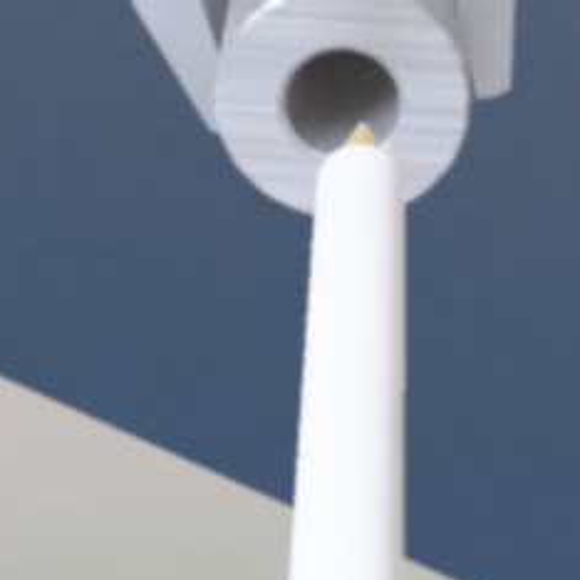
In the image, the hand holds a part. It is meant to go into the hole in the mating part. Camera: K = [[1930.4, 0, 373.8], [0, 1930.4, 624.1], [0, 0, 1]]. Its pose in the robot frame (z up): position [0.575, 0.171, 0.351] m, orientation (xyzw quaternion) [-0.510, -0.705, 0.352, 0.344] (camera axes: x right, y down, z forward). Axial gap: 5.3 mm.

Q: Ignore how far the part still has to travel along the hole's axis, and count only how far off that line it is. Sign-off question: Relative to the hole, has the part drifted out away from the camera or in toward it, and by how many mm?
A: In toward the camera, 0.9 mm

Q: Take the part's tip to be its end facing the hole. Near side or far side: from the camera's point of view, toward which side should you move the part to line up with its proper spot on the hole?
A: Far side

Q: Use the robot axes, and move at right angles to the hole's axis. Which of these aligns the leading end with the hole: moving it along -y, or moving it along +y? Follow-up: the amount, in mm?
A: -y, 2.1 mm

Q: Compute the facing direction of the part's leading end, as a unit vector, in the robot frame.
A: [-0.95, -0.25, 0.19]

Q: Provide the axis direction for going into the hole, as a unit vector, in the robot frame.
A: [-0.95, -0.25, 0.20]

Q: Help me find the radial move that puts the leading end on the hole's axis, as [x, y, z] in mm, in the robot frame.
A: [0.4, -2.1, -1.0]

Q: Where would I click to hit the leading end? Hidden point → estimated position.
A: [363, 126]

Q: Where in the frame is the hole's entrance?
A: [342, 107]

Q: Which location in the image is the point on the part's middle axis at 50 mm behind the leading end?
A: [352, 423]

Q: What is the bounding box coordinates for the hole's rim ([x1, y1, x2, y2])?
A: [284, 52, 400, 159]

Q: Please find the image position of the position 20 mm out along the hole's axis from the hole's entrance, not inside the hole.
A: [336, 207]

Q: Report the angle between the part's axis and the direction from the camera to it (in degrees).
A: 28.0 deg

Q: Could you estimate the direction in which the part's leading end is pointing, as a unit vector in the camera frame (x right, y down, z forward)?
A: [0.01, -0.68, 0.74]

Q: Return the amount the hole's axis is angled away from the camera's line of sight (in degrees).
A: 27.5 deg

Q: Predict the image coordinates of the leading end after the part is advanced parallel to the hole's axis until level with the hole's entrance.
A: [364, 100]
